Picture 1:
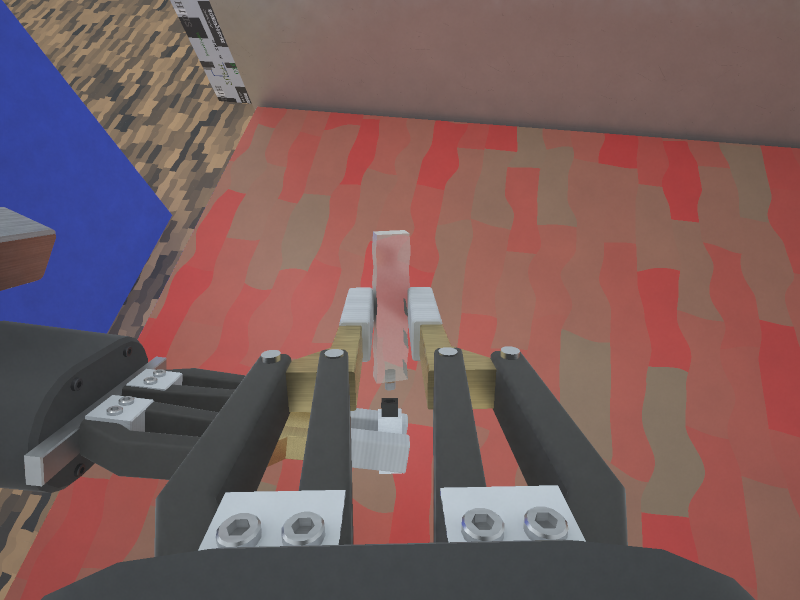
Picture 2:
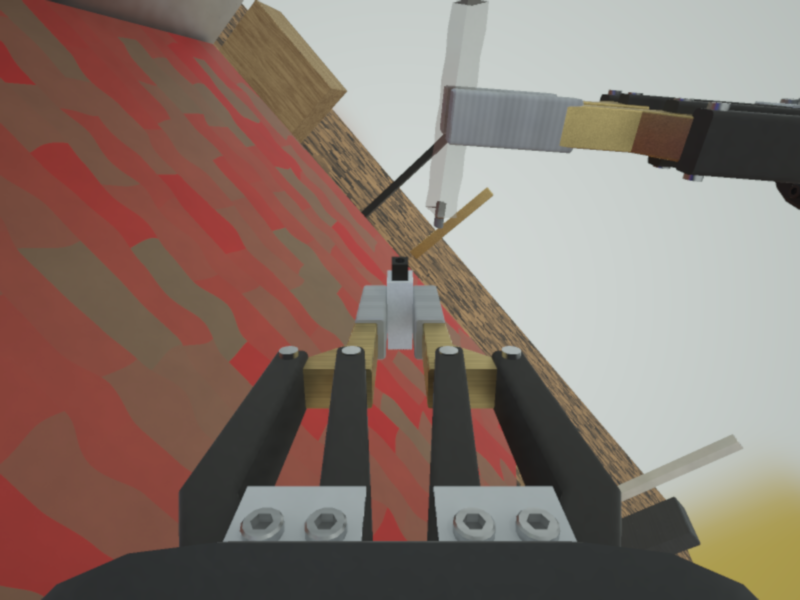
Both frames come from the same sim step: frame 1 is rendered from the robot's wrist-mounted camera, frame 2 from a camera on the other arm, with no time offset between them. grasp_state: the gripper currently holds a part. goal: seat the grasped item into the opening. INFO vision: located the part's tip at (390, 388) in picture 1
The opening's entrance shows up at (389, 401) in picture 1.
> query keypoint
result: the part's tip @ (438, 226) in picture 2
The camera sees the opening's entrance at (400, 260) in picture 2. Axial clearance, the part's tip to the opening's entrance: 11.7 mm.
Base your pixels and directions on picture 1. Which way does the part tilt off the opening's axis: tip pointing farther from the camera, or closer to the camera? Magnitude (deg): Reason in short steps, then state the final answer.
If it were straight, the part would be seen about 64° from end-on
It's seen about 59° from end-on
Its rear end leans 64 - 59 = 5° closer to the camera, so its tip points farther from the camera
=> farther, 5°
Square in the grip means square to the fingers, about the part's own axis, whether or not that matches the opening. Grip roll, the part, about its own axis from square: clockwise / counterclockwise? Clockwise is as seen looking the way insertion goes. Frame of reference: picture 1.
counterclockwise
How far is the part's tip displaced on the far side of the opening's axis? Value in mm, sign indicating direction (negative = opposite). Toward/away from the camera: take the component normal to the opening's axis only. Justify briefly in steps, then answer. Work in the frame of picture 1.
Picture 1: tip at (390, 388), opening at (389, 401)
Picture 2: tip at (438, 226), opening at (400, 260)
Let g be the gap along the axis, d the offset away from picture 1's camera, and s the offset to the right in picture 1
s ≈ 0.3 mm
In picture 1 it looks 4.8 mm out along the axis: 0.89 g + 0.46 d = 4.8
In picture 2 it looks 12.4 mm across the axis (right is positive): -1.0 d = 12.4
Solving: g = 11.8 mm, d = -12.4 mm
=> -12.4
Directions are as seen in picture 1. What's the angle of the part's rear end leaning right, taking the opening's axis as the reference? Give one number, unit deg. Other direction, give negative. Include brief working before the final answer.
Tip at (390, 388)
50 mm back along its center line: (391, 265)
If it were straight, that would be at (388, 262)
The difference has a component of 2.4 px right
At about 2.79 px/mm, that's 2.4 / 2.79 = 0.9 mm
Its rear end leans asin(0.9 / 50) = 1° that way, so its tip points left
=> 1
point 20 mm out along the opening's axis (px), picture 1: (389, 356)
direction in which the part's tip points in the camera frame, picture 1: [-0.01, 0.94, 0.35]
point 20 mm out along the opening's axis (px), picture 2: (400, 201)
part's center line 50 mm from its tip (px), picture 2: (462, 52)
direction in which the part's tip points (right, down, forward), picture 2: [-0.10, 0.89, 0.44]
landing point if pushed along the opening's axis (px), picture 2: (436, 260)
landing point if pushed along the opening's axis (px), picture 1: (390, 415)
